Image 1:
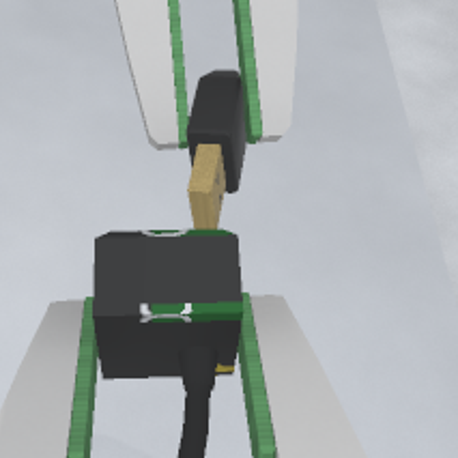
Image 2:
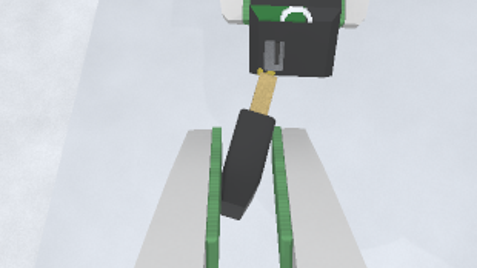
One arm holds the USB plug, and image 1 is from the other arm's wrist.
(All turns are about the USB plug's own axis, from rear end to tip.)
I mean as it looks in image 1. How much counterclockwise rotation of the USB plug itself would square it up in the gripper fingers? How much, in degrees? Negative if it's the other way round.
-7

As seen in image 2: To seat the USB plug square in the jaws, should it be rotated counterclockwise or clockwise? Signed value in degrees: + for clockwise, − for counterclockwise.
-7

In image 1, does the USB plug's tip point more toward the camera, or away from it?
Toward
